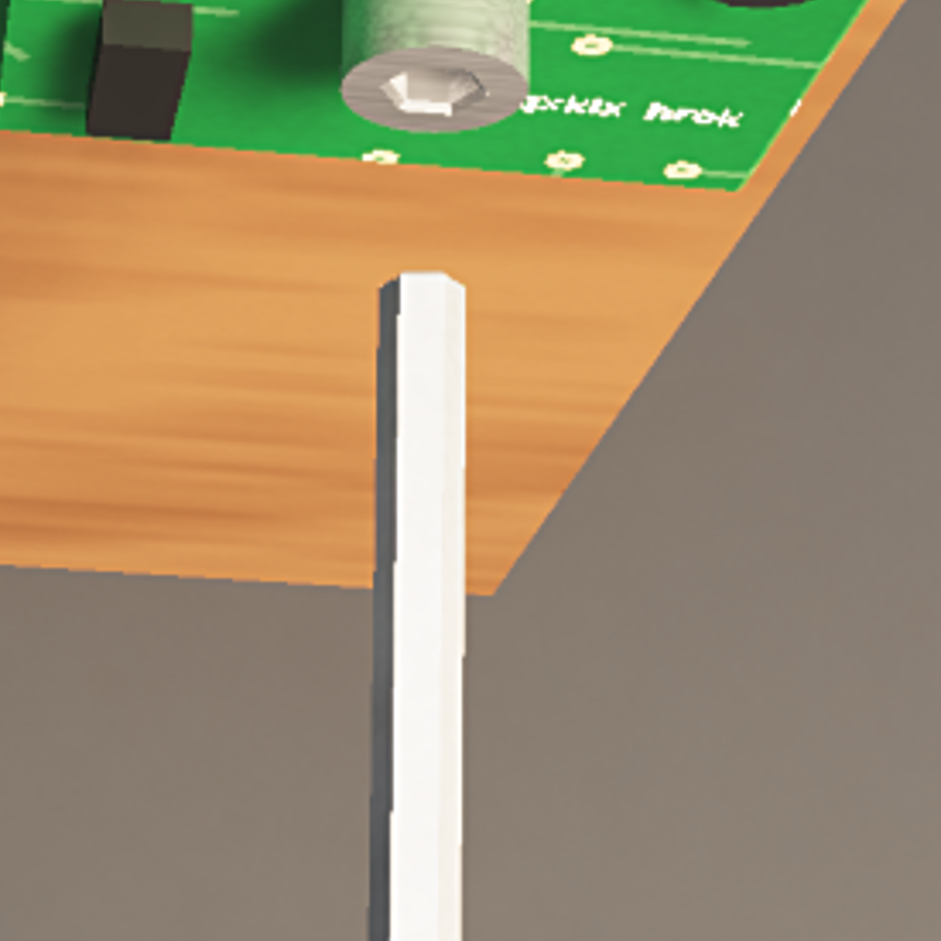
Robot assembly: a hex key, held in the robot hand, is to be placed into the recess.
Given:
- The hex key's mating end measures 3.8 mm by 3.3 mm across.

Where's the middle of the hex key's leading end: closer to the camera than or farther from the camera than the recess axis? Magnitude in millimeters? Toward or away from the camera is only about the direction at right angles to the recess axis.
1 mm closer

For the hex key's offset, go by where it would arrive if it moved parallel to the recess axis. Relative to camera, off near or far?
Near

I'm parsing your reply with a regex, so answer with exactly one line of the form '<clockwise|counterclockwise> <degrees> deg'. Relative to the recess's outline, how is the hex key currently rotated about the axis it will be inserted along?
counterclockwise 10 deg

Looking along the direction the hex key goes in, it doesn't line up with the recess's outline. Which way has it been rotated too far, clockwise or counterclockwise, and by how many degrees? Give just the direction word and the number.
counterclockwise 10

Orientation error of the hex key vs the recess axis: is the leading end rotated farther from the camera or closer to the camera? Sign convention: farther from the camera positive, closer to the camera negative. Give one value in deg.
-3

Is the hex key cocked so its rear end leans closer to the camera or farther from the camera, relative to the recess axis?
farther
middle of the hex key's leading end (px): (422, 283)
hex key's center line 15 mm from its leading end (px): (418, 622)
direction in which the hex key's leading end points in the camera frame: [0.02, -0.98, 0.21]
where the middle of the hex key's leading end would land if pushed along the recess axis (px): (423, 84)
